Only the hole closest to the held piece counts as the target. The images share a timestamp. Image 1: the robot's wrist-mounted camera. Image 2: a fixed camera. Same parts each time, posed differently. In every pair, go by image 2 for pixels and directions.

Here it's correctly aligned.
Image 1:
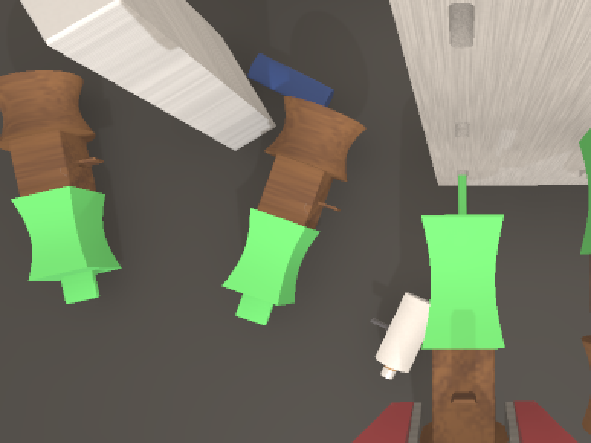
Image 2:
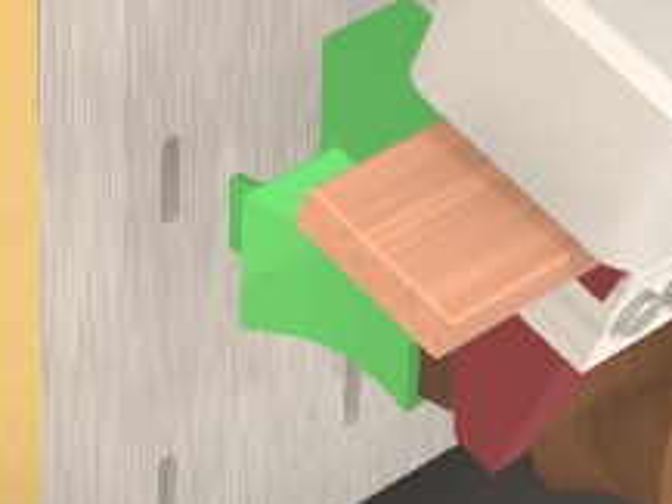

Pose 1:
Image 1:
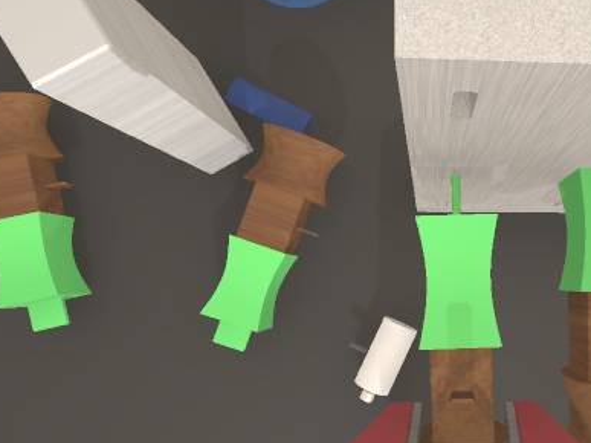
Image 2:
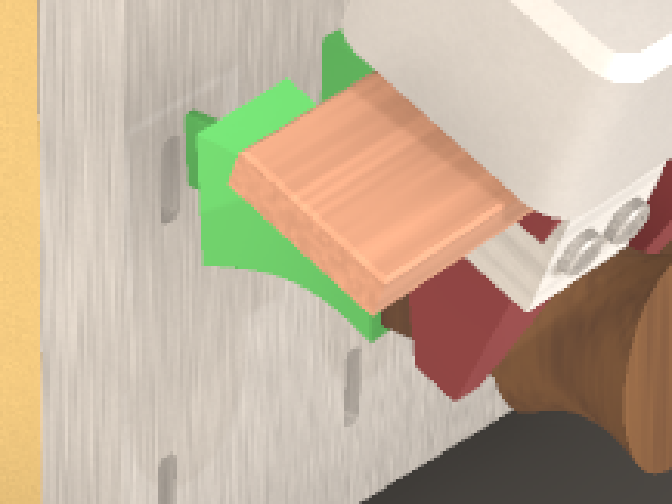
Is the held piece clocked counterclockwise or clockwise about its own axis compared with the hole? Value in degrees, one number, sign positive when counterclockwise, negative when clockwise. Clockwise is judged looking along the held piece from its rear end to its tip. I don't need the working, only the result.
4
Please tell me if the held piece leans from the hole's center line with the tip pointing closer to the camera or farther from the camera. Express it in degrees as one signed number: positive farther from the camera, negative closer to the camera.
-1
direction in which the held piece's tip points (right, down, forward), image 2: [-0.76, -0.35, 0.55]

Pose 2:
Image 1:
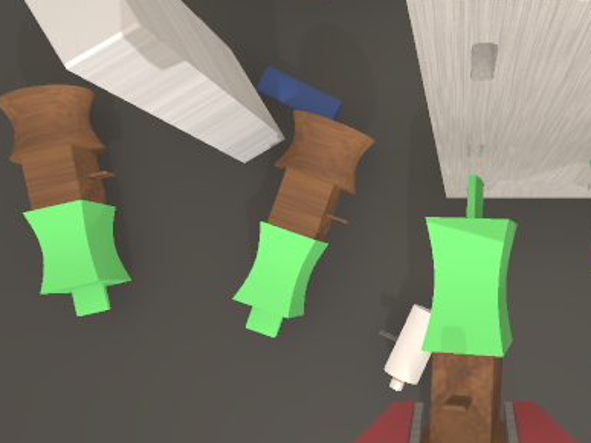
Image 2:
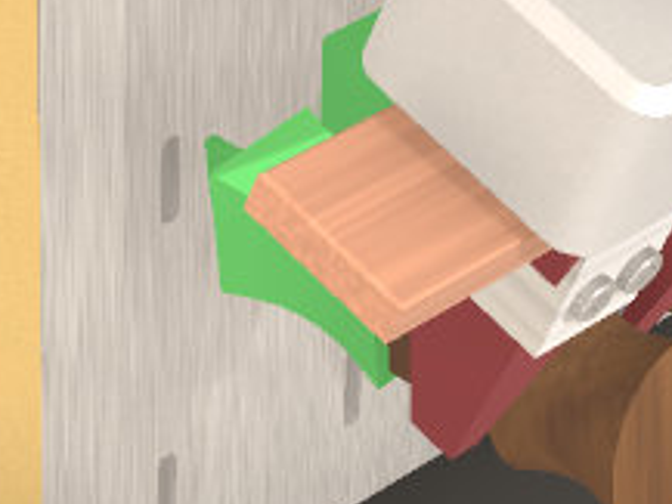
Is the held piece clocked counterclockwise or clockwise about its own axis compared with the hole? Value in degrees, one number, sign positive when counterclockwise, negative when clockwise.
11
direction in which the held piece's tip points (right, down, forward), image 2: [-0.71, -0.44, 0.56]

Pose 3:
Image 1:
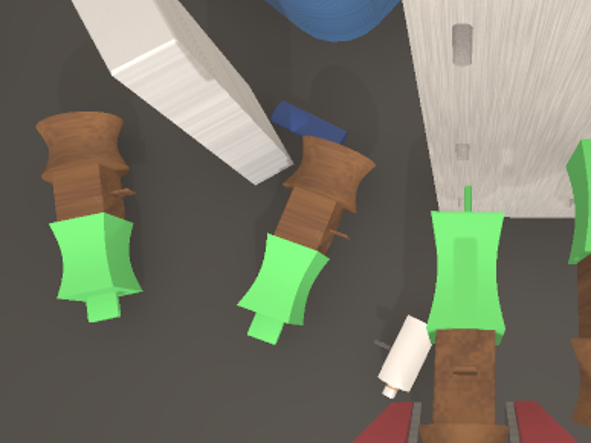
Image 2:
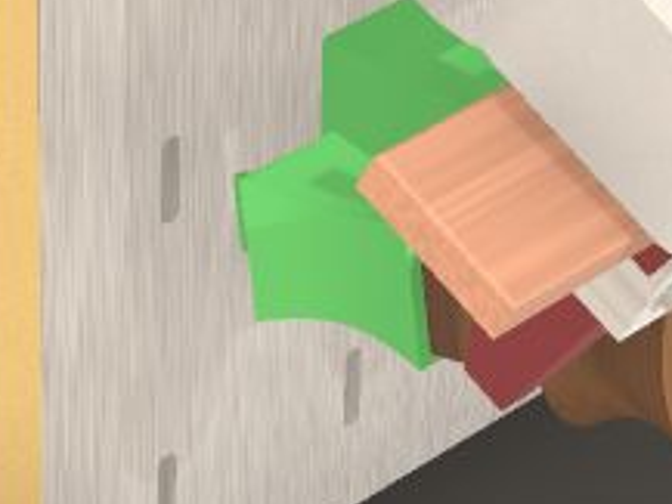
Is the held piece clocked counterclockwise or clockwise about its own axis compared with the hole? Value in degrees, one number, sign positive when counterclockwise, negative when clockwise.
0
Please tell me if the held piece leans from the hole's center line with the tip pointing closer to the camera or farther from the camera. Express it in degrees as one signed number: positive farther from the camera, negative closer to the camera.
7
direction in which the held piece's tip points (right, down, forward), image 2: [-0.72, -0.22, 0.66]

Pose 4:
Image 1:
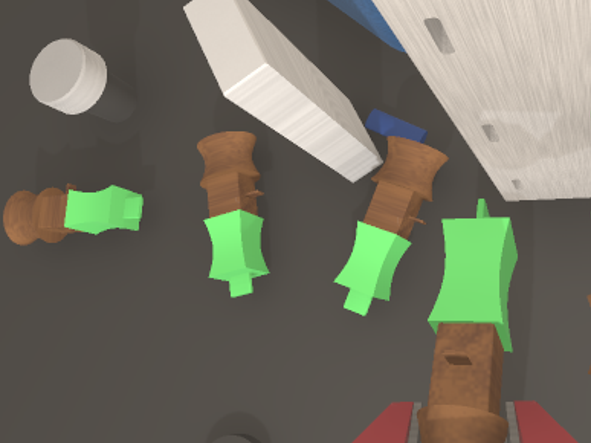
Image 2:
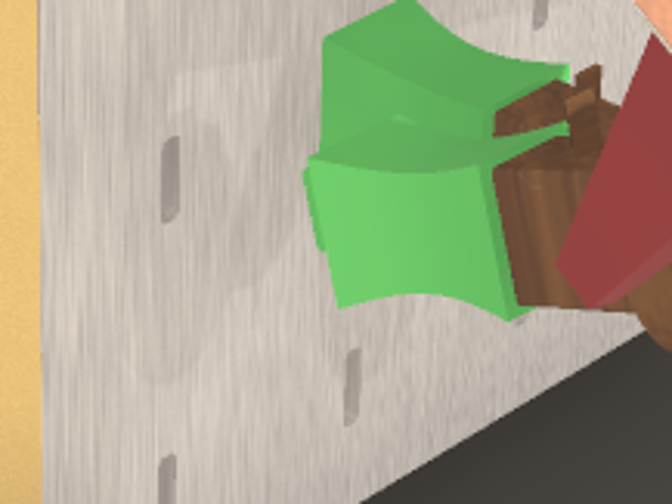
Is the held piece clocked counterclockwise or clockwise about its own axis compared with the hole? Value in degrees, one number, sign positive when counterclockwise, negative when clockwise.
-3
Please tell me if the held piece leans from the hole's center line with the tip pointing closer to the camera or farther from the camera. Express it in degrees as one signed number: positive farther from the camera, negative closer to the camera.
12
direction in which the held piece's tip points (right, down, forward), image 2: [-0.72, -0.05, 0.69]
